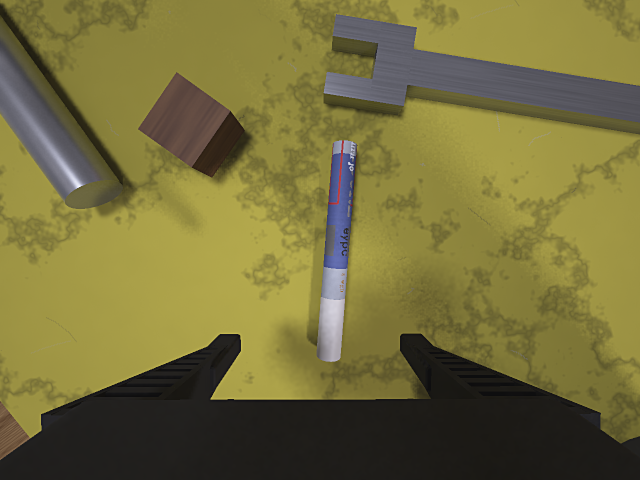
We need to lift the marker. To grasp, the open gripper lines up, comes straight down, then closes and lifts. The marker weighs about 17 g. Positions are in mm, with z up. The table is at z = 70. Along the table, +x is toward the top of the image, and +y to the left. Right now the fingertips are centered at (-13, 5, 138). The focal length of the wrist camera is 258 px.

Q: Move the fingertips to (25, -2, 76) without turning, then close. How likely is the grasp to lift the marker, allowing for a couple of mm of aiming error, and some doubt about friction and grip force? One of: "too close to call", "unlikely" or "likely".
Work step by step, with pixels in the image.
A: Open fingertips: (279, 246) and (382, 245)
Their height above the table: 6 mm
Way in: clear.
The fingers overlap it by 10 mm from their tips.
Width at the pads: 15 mm
Once gripped, the pads press on it head-on.
Weight: about 17 g
Center of mass: (336, 252), 4 mm horizontally from the middle of where it's gripped
The pads can hold that.
Answer: likely

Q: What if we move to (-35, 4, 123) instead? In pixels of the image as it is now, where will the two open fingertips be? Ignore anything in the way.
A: (252, 373) and (392, 373)

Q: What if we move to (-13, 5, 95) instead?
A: (262, 312) and (377, 312)

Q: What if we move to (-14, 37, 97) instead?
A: (209, 314) and (325, 313)

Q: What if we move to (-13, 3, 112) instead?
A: (259, 322) and (388, 321)

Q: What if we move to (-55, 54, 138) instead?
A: (130, 436) and (287, 435)

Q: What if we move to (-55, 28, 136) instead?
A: (193, 433) and (347, 432)

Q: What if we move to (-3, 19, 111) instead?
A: (230, 302) and (358, 302)

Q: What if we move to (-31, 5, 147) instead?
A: (234, 396) and (406, 396)
